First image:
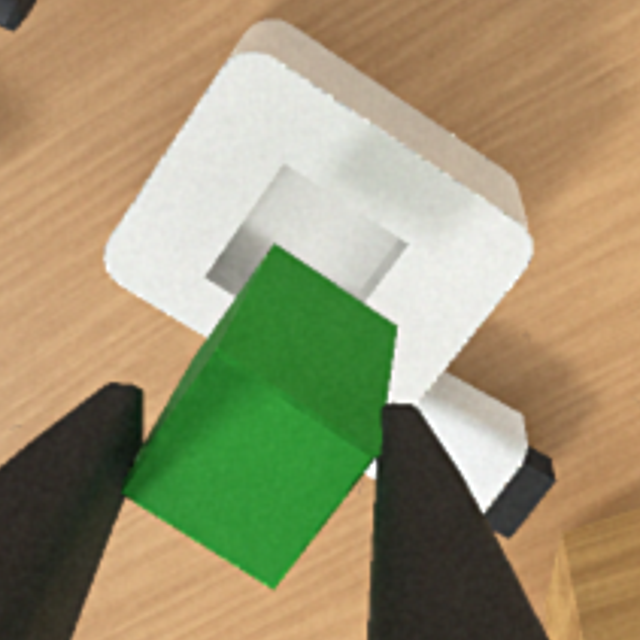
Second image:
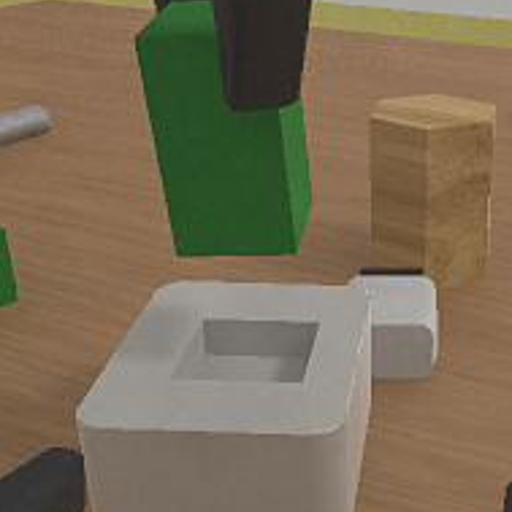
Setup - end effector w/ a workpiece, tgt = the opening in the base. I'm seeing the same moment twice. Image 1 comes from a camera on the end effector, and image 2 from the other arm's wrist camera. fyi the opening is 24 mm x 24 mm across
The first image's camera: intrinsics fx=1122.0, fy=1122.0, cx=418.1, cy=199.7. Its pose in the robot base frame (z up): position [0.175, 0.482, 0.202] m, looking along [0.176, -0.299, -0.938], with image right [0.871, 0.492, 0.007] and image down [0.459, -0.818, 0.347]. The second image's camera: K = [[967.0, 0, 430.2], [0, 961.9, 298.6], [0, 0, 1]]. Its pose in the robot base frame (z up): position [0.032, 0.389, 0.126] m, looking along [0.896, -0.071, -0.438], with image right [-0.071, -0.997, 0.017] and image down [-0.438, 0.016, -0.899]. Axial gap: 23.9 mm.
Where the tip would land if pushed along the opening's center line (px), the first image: [310, 271]
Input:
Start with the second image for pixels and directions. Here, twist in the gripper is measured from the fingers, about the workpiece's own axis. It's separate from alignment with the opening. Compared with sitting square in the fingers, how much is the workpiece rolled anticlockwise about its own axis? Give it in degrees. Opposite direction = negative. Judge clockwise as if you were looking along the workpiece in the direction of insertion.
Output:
-30
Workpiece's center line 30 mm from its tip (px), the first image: [259, 437]
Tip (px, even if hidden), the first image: [296, 339]
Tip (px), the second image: [248, 230]
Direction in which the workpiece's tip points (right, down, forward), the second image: [0.04, 0.86, 0.51]
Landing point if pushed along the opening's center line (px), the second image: [256, 345]
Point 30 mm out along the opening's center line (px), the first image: [286, 348]
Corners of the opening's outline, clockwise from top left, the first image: [283, 162], [409, 244], [326, 353], [203, 277]
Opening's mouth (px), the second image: [249, 349]
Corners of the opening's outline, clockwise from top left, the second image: [202, 318], [320, 322], [302, 383], [169, 379]
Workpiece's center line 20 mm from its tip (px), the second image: [232, 126]
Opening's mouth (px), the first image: [305, 261]
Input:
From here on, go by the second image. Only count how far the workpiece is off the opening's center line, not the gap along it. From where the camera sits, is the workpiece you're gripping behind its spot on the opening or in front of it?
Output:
Behind
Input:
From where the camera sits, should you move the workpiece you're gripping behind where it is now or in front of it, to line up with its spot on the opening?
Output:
In front
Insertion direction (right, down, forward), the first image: [-0.01, -0.35, 0.94]
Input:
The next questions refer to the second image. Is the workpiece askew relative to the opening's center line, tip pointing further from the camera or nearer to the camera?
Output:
Further
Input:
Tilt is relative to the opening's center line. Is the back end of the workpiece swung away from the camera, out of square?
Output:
No
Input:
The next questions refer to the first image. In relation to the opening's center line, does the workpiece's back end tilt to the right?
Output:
No
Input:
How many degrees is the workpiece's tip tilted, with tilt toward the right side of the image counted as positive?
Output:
4°
